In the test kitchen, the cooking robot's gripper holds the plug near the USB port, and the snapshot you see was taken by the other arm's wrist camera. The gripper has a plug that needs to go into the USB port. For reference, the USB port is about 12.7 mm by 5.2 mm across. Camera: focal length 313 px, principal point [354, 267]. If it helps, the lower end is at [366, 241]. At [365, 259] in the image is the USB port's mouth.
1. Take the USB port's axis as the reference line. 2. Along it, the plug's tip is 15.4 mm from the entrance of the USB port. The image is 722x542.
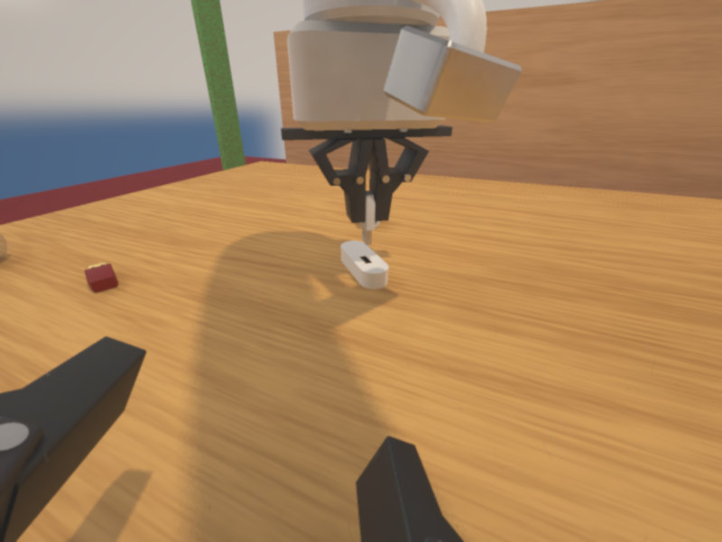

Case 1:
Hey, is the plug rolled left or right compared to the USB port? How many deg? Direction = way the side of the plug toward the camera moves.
Hard to tell from this view: probably between 17° left and 12° right. A closer look or another angle would help.
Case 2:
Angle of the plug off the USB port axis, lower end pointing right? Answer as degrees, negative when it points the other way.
0
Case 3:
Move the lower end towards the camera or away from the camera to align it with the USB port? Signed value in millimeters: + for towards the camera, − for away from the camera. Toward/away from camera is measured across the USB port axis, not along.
-1.0
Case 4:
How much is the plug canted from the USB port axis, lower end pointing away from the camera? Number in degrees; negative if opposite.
0
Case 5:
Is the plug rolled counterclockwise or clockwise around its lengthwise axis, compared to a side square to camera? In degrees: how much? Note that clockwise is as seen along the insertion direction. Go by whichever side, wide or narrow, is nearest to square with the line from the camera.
Unclear from this view: somewhere between 0° and 30° counterclockwise. A closer look or another angle would help.
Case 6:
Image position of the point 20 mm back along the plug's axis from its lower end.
[367, 216]
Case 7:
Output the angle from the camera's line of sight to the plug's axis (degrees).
67
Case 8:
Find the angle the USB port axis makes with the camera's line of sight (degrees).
63
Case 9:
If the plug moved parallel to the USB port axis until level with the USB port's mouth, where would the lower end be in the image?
[366, 260]
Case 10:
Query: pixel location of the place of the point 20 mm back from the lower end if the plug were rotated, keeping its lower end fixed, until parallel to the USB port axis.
[367, 216]
